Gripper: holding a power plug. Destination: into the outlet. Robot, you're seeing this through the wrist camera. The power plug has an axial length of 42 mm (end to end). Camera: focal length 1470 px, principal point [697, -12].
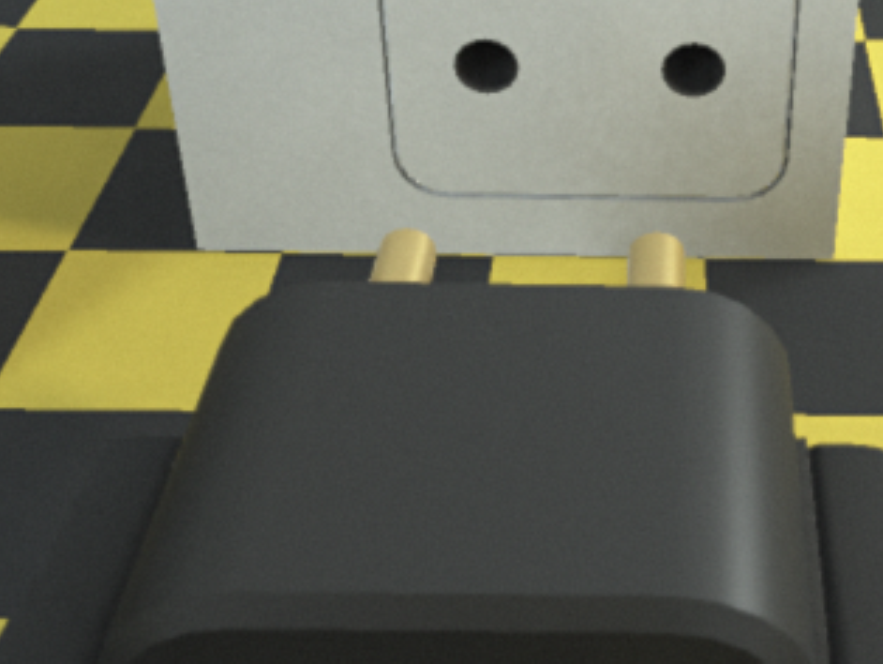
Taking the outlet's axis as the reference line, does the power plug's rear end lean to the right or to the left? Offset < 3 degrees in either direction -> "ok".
ok
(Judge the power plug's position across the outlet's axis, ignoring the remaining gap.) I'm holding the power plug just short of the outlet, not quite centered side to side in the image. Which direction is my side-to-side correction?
Rightward.
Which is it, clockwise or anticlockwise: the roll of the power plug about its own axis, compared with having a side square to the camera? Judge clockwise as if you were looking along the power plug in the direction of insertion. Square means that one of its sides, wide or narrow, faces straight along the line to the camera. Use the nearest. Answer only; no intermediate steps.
anticlockwise
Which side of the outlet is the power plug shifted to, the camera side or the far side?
The far side, 0.7 mm.
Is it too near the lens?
No
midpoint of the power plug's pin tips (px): [533, 248]
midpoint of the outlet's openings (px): [590, 68]
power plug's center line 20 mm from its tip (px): [506, 447]
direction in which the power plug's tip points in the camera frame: [-0.01, -0.49, 0.87]
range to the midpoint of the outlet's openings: 13.5 cm
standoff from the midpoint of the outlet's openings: 25.1 mm
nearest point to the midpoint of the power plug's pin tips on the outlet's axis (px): [572, 245]
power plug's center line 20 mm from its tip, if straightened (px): [506, 447]
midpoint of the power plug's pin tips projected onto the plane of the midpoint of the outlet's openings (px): [556, 71]
